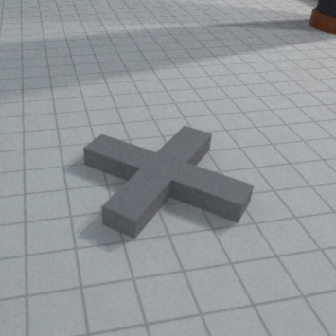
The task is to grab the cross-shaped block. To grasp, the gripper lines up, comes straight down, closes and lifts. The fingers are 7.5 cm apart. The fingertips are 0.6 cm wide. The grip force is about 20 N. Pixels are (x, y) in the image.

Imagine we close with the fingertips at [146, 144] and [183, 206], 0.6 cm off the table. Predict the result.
It's held firmly, and lifts cleanly.
